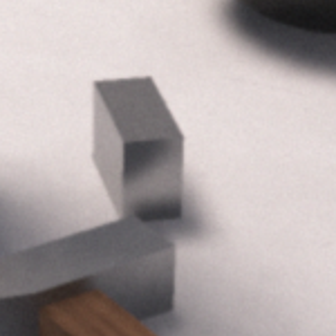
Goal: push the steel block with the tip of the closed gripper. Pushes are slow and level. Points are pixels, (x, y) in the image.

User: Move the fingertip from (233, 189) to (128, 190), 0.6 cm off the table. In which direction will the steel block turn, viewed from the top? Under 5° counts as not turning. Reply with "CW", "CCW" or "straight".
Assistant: CW
